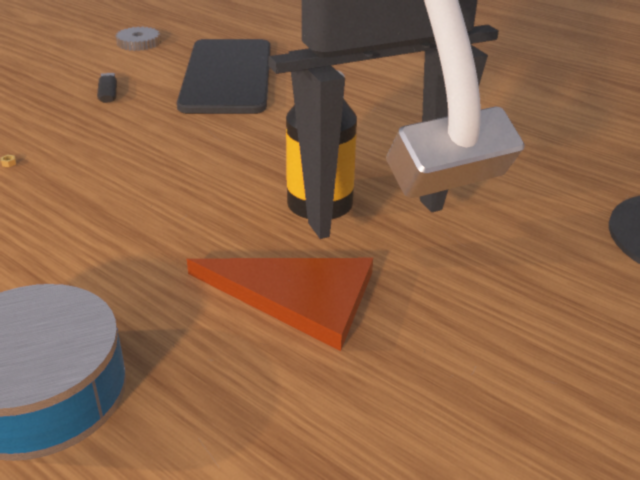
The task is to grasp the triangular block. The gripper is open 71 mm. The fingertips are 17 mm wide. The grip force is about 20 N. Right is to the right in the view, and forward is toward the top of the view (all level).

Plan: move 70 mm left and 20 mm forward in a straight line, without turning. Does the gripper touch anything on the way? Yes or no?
Yes
